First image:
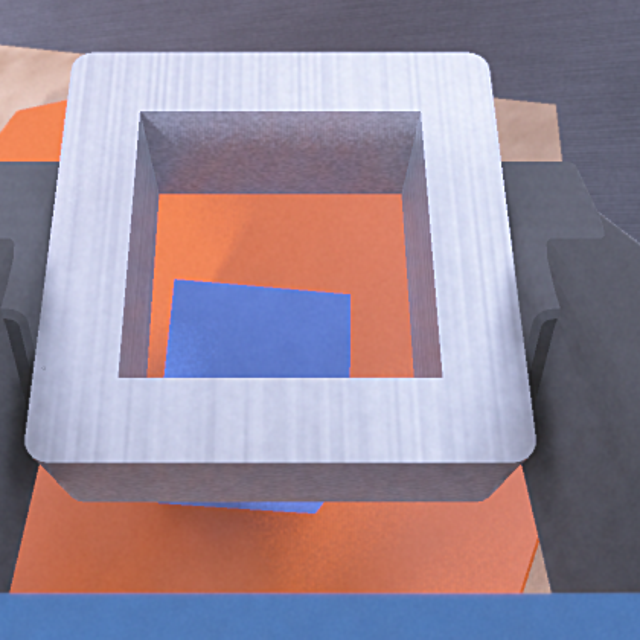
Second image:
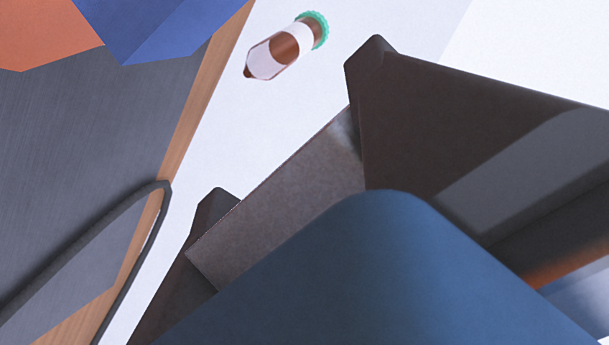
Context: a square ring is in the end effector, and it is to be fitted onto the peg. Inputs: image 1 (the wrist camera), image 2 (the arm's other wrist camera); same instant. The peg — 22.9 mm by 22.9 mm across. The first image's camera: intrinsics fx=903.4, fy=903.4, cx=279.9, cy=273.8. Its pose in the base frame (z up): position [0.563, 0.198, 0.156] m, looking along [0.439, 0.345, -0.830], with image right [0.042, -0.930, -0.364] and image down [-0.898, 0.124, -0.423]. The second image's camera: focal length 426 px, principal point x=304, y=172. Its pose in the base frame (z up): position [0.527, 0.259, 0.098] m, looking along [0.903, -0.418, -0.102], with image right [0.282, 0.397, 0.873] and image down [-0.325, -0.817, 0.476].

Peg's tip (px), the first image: x=258, y=370
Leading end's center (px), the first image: x=280, y=304
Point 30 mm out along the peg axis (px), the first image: x=288, y=263
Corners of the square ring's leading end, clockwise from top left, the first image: x=101, y=140, x=459, y=140, x=497, y=502, x=63, y=502
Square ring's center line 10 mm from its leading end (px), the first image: x=280, y=254
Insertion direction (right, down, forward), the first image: [-0.11, 0.43, 0.89]
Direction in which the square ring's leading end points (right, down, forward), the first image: [0.00, 0.44, 0.90]
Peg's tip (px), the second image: x=198, y=22
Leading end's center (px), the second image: x=288, y=158
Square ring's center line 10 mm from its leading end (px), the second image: x=324, y=198
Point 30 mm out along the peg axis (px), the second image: x=292, y=152
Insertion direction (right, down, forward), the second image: [-0.59, -0.80, -0.11]
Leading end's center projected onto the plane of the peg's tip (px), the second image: x=187, y=20
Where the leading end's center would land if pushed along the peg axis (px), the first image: x=252, y=404
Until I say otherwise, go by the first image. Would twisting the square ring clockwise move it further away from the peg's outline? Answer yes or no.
No
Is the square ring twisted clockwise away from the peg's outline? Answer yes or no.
No
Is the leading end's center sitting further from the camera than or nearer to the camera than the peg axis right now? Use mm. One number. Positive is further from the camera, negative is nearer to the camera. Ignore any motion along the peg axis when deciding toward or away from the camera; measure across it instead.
-4.4
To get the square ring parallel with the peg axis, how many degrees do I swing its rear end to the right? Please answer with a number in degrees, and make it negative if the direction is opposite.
6
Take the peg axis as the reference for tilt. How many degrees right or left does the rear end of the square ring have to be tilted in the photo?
6° right.
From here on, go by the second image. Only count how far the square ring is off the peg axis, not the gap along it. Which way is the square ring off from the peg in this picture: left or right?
left
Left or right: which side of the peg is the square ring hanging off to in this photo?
left
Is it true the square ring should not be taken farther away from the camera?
No
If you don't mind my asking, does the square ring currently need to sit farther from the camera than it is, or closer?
farther
